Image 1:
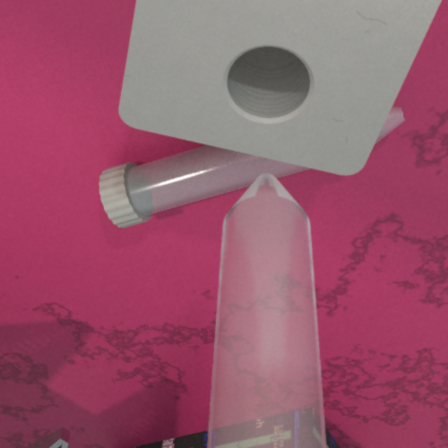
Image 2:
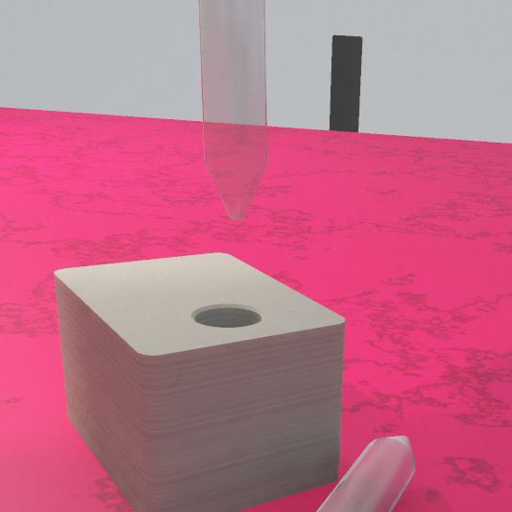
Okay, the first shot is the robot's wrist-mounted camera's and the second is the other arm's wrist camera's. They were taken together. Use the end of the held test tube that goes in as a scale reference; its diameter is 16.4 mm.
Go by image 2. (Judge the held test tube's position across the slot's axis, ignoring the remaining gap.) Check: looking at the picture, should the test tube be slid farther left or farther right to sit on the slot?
Farther left

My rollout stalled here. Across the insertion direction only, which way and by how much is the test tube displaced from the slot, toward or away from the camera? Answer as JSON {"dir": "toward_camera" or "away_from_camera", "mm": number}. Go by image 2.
{"dir": "toward_camera", "mm": 3.2}

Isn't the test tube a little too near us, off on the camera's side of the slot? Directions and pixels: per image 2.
Yes

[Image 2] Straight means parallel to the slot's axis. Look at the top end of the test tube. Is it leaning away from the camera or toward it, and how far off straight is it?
Away from the camera, 3 degrees
